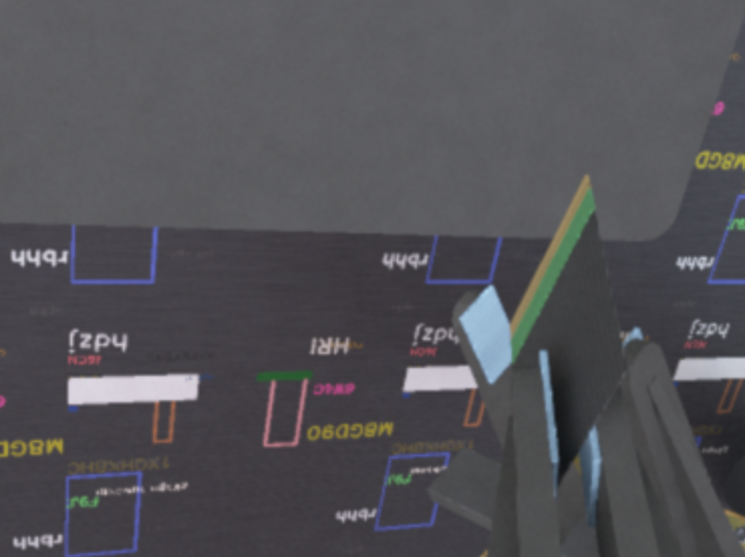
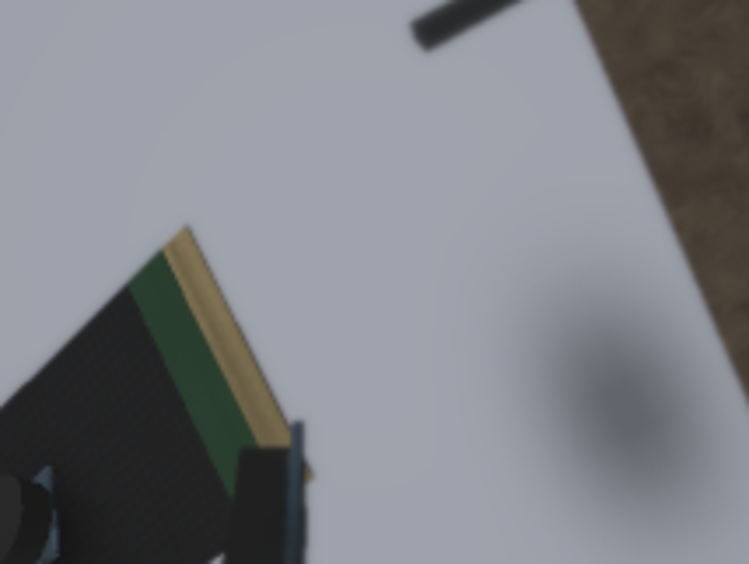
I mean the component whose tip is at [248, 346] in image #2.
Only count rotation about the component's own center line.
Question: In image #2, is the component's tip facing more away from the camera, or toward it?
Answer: toward
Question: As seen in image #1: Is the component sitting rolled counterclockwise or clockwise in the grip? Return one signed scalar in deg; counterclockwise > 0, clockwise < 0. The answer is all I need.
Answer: -21
